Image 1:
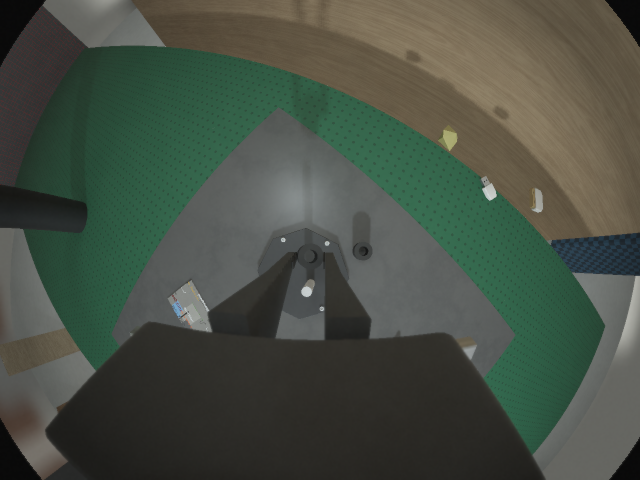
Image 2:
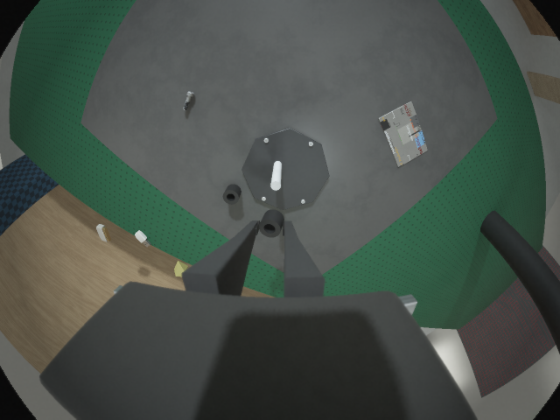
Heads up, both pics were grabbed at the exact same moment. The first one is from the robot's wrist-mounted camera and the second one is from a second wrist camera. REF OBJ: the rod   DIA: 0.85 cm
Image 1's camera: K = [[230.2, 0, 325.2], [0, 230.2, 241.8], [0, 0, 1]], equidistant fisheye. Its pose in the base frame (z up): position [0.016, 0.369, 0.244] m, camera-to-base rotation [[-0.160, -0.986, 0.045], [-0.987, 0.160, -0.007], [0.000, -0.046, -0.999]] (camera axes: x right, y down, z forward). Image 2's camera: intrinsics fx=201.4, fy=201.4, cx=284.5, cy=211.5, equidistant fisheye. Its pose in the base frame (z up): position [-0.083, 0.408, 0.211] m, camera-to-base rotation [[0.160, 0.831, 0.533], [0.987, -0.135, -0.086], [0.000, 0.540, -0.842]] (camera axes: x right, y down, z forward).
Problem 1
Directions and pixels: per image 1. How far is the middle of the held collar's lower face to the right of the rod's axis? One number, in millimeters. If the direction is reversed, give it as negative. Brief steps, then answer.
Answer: Leading end at (308, 256), rod at (306, 291)
Gap along the axis ≈ 5.1 mm
Pushed straight on, it lands at (308, 255)
Its miss has a component of 2.5 px to the right
Scale that way ≈ 1.23 px/mm
Offset = 2.5 / 1.23 = 2.0 mm
Answer: 2.0
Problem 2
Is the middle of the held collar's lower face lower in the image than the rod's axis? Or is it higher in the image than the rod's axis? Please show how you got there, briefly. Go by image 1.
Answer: Leading end at (308, 256), rod at (306, 291)
Gap along the axis ≈ 5.1 mm
Pushed straight on, it lands at (308, 255)
Its miss has a component of 35.9 px toward the top of the picture
Scale that way ≈ 1.22 px/mm
Offset = 35.9 / 1.22 = 29.4 mm
Answer: Higher
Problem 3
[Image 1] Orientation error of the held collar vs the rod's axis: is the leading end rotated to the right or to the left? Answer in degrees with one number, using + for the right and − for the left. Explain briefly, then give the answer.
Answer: Leading end at (308, 256)
10 mm back along its center line: (310, 256)
If it were straight, that would be at (307, 256)
The difference has a component of 2.5 px to the right
At about 1.34 px/mm, that's 2.5 / 1.34 = 1.9 mm
Its back end leans asin(1.9 / 10) = 11° that way, so its leading end points to the left
Answer: -11
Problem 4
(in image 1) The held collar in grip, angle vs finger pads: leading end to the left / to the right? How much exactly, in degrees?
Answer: Left, 11°
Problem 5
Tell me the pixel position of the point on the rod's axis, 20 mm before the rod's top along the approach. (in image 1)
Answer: (304, 296)
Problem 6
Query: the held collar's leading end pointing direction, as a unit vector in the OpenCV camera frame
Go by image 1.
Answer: [-0.19, 0.04, 0.98]
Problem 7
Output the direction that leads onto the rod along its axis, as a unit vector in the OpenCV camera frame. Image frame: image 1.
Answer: [0.00, 0.05, 1.00]
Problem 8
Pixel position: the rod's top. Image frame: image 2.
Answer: (275, 185)
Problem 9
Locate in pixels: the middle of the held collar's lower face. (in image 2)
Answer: (274, 218)
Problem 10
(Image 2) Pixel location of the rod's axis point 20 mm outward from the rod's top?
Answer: (274, 197)
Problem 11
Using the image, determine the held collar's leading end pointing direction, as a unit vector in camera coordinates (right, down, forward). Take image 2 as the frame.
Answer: [0.19, -0.53, 0.83]
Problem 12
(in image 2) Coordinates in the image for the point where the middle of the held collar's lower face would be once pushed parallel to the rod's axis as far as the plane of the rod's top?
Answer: (274, 215)
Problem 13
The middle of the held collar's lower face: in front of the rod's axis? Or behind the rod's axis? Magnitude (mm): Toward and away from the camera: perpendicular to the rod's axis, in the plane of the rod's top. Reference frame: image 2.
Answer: Behind, 29.4 mm
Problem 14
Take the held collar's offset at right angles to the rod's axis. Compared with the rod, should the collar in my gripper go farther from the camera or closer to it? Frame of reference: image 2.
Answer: It should go closer to the camera.
